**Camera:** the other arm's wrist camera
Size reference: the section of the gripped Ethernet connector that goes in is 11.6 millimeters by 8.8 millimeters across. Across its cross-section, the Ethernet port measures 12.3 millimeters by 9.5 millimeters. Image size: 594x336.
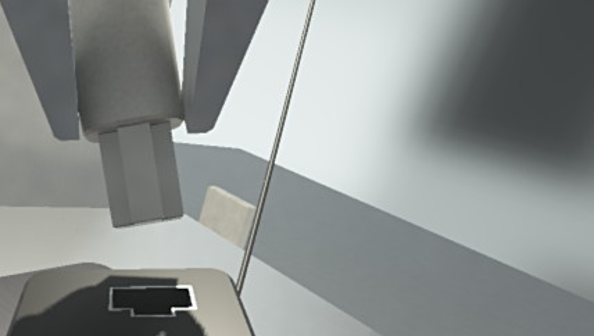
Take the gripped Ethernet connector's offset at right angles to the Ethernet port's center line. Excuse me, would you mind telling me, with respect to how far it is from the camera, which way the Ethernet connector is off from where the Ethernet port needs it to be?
Too far from the camera

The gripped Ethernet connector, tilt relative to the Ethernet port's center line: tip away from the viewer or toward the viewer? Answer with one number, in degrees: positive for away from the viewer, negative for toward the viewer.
-22

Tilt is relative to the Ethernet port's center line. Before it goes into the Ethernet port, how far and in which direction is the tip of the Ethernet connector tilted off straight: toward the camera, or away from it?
22° toward the camera
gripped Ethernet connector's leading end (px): [148, 223]
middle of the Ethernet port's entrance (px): [151, 297]
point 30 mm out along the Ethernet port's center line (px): [152, 90]
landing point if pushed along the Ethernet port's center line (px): [148, 268]
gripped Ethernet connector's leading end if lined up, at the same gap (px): [151, 249]
